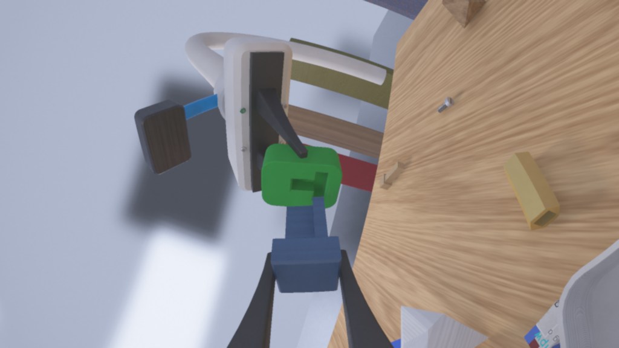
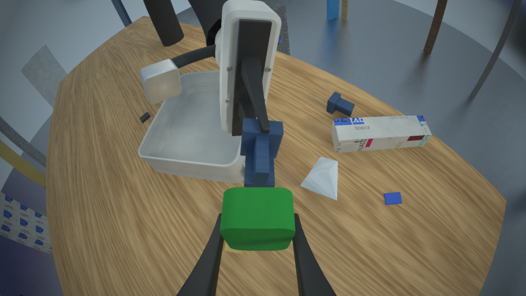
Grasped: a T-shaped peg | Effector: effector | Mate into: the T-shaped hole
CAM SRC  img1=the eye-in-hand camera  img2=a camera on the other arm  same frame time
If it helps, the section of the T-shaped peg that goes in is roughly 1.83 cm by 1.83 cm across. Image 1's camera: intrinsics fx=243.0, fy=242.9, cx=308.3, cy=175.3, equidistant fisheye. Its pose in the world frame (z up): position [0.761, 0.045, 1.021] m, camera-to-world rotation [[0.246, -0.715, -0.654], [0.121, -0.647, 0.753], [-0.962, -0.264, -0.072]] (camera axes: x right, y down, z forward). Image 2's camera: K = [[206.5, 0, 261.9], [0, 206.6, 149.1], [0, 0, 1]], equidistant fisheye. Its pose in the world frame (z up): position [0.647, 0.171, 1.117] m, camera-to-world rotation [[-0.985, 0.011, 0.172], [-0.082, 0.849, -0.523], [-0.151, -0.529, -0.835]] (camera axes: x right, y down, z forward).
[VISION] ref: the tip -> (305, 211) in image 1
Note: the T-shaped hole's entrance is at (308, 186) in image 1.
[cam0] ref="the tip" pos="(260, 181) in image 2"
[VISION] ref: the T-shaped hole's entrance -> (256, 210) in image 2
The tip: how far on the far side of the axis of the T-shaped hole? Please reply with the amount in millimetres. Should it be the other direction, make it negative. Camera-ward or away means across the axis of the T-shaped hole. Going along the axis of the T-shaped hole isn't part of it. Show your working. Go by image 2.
Image 2: tip at (260, 181), T-shaped hole at (256, 210)
Image 1: tip at (305, 211), T-shaped hole at (308, 186)
Let g be the gap along the axis, d the offset away from image 2's camera, and s the offset to the right in image 2
s ≈ 2.0 mm
In image 2 it looks 16.7 mm out along the axis: 0.92 g - 0.39 d = 16.7
In image 1 it looks -2.3 mm across the axis (right is positive): 0.99 d - 0.12 s = -2.3
Solving: g = 17.3 mm, d = -2.1 mm
=> -2.1
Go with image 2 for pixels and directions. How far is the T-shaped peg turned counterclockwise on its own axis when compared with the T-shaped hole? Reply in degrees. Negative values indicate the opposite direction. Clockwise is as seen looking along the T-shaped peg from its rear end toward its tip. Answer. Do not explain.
+8
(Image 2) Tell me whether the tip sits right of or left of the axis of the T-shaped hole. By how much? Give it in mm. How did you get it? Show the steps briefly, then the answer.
Tip at (260, 181), T-shaped hole at (256, 210)
Gap along the axis ≈ 17.2 mm
Pushed straight in, it lands at (260, 208)
Its miss has a component of 3.8 px right
Scale that way ≈ 1.87 px/mm
Offset = 3.8 / 1.87 = 2.0 mm
=> right, 2.0 mm
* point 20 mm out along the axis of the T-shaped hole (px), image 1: (310, 212)
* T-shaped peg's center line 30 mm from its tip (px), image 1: (306, 260)
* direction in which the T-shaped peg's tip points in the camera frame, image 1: [-0.03, -0.59, 0.80]
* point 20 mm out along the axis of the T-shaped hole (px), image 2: (257, 179)
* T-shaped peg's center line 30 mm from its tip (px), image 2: (260, 142)
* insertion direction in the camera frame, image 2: [0.00, 0.77, -0.64]
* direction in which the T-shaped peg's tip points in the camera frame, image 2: [0.01, 0.77, -0.64]
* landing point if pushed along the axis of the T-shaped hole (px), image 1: (304, 189)
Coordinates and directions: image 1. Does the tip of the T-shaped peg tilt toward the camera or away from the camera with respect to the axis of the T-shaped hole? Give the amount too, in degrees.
0°
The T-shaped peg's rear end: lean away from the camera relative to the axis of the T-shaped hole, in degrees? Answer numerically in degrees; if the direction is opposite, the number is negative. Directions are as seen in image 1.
0
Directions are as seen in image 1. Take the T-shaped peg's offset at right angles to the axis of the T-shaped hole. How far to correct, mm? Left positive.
-2.3 mm
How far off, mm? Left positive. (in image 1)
2.3 mm
